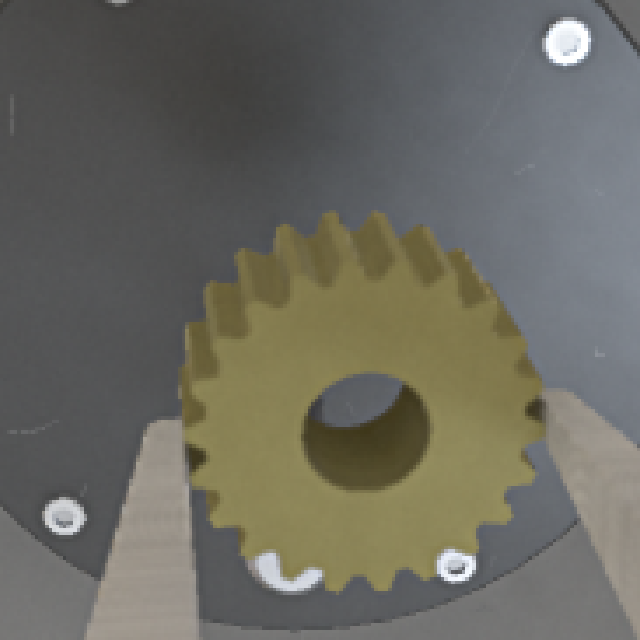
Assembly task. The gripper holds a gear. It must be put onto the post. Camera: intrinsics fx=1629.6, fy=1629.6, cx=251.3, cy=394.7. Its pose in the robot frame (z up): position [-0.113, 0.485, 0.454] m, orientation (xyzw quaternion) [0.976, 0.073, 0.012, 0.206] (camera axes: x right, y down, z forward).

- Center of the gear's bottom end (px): (346, 371)
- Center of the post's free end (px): (291, 560)
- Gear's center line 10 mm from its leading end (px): (356, 403)
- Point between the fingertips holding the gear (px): (359, 417)
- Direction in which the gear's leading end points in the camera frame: [-0.07, -0.39, 0.92]
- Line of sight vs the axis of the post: 30°
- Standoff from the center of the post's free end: 0.99 cm
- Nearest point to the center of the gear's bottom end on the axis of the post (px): (293, 598)
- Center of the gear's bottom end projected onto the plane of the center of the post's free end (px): (342, 341)
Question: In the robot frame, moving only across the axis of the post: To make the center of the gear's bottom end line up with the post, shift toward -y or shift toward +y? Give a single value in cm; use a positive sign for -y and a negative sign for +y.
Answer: 3.24
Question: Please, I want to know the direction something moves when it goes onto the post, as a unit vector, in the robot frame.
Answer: [0.00, 0.00, -1.00]
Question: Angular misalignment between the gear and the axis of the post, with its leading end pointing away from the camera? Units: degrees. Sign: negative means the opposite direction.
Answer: 1
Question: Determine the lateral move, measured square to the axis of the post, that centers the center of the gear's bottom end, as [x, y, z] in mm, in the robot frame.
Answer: [-1.4, -32.4, 0.0]
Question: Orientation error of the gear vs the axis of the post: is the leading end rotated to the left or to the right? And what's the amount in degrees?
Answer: 4° left
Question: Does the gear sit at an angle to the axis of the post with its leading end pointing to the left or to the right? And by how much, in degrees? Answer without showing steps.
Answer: 4° left
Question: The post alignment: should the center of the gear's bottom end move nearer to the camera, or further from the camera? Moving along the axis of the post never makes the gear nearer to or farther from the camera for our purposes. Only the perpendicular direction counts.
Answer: Further
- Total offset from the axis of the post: 3.25 cm
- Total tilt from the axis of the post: 4°
